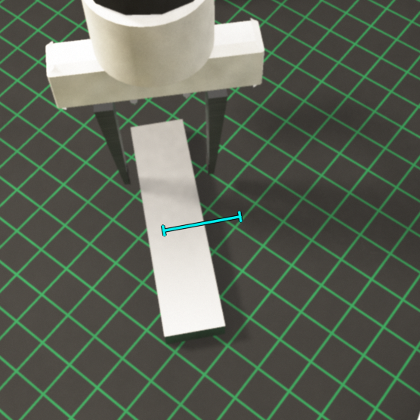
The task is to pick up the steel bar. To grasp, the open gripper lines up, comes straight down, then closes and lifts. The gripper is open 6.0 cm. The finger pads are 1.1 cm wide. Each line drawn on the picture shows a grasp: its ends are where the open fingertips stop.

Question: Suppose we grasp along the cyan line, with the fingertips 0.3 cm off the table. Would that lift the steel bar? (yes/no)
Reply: no
